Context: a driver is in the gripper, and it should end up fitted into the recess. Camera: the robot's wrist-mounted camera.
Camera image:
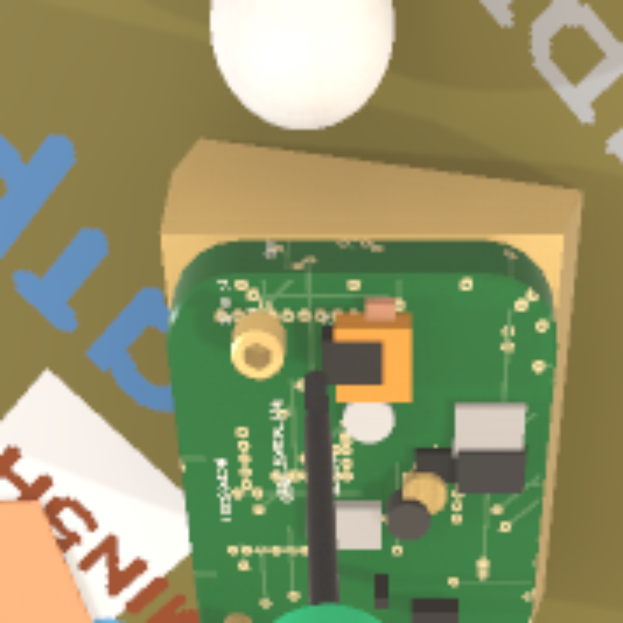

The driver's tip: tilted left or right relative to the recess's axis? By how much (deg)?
3° left
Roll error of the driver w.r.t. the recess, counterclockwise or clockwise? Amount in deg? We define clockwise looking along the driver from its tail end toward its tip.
Unclear from this view: somewhere between 8° clockwise and 27° counterclockwise. I'd look again from closer, or from another side.
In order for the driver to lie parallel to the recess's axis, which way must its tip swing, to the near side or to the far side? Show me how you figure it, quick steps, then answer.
If it were straight, the driver would be seen about 32° from end-on
It's seen about 29° from end-on
Its tail end leans 32 - 29 = 3° to the near side, so its tip points to the far side
Answer: Near side
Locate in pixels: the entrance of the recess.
(257, 356)
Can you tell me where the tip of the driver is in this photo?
(315, 380)
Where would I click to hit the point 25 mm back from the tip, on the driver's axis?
(320, 486)
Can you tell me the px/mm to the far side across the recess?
6.9
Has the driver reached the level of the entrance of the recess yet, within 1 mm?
No
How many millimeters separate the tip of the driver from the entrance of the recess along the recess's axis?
4.7 mm
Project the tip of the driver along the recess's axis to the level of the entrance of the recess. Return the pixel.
(317, 360)
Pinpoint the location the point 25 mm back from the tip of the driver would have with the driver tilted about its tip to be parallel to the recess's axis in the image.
(308, 496)
